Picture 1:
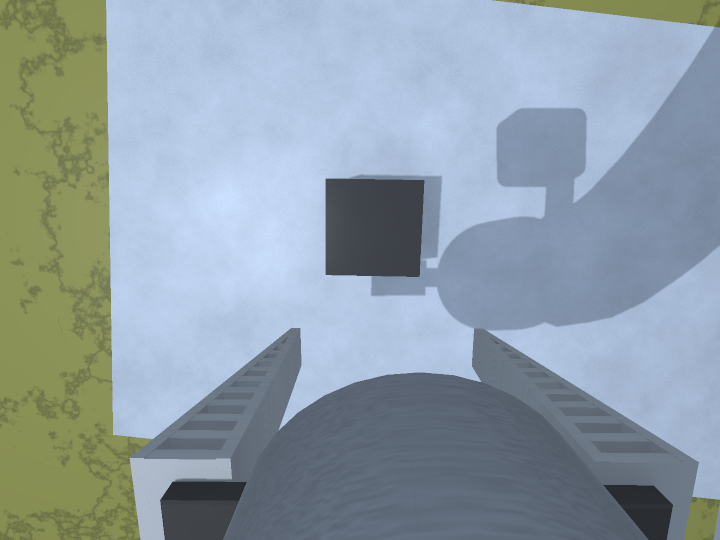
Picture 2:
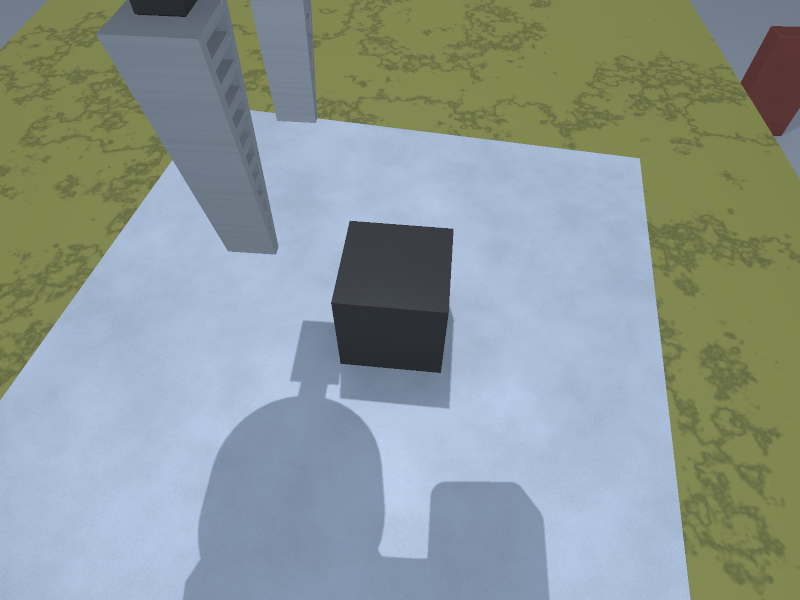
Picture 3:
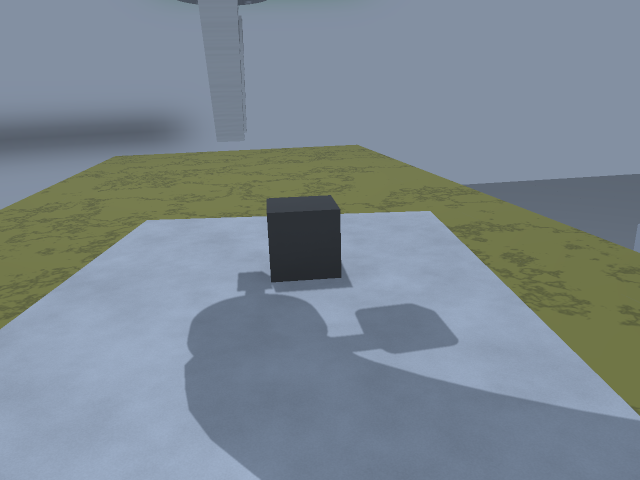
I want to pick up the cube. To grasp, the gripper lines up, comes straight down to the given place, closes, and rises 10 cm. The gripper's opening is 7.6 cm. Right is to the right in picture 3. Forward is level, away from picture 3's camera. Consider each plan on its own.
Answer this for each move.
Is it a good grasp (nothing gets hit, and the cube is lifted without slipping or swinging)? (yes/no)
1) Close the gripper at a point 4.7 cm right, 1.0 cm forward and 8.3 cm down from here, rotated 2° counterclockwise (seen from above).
yes
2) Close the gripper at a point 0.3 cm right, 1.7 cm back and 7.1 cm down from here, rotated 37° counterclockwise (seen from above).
no
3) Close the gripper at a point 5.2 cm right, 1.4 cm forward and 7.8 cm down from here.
yes
